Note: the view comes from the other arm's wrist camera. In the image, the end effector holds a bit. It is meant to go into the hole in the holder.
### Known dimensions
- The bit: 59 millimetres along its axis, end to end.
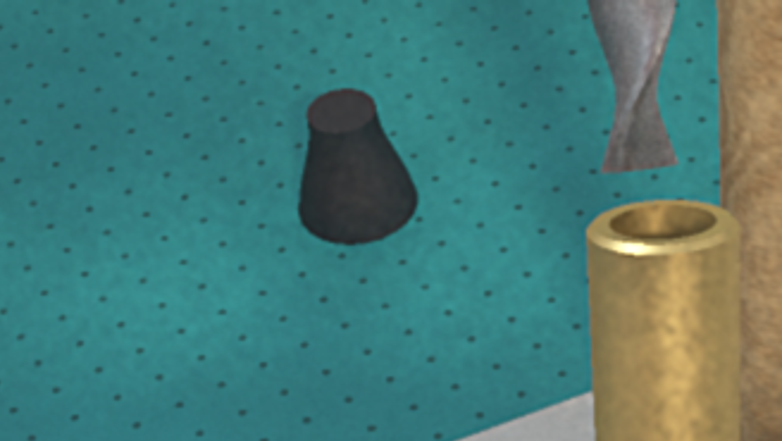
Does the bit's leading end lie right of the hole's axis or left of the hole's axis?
Left
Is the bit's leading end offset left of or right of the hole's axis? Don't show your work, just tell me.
Left
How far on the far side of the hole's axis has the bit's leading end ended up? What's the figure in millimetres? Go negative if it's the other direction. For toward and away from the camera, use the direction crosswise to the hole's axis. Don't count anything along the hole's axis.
1.3
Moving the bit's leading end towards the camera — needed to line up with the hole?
Yes
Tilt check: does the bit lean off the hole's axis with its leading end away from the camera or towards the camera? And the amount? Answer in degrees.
Towards, 12°
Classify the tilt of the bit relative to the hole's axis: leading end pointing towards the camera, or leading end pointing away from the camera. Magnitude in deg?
Towards, 12°
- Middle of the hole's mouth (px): [662, 222]
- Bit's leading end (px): [639, 168]
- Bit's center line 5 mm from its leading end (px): [635, 80]
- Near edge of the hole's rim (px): [663, 239]
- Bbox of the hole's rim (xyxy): [608, 205, 716, 239]
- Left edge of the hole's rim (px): [608, 224]
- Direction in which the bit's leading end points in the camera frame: [0.08, 0.95, 0.31]
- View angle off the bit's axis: 85°
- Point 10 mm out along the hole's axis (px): [659, 51]
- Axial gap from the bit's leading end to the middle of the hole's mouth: 2.9 mm
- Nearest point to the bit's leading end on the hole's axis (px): [661, 173]
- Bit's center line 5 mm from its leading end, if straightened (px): [637, 83]
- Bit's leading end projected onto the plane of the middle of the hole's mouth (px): [640, 215]
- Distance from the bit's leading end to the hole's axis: 1.8 mm
